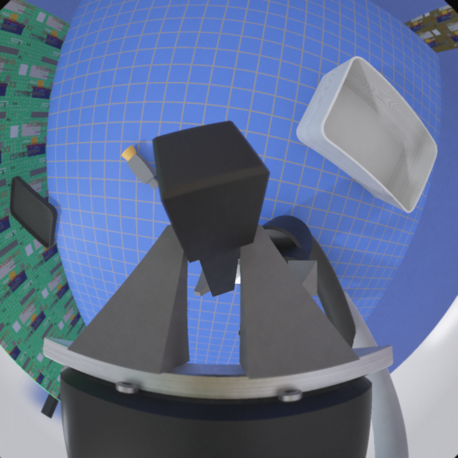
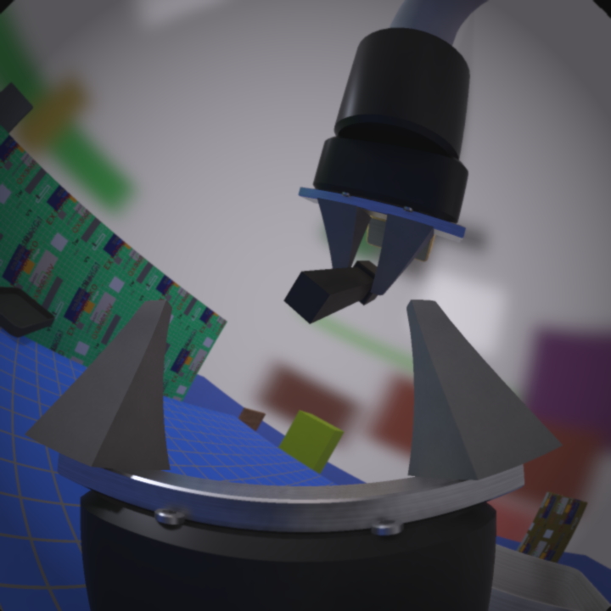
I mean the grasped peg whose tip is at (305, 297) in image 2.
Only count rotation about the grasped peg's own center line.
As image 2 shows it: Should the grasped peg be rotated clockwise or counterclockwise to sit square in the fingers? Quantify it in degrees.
19° counterclockwise
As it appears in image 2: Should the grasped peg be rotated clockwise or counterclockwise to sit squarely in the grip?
counterclockwise
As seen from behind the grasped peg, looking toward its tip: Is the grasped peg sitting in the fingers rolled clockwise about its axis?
no
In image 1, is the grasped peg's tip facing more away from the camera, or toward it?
away
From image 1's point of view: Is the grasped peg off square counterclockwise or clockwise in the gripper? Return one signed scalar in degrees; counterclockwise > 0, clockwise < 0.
19
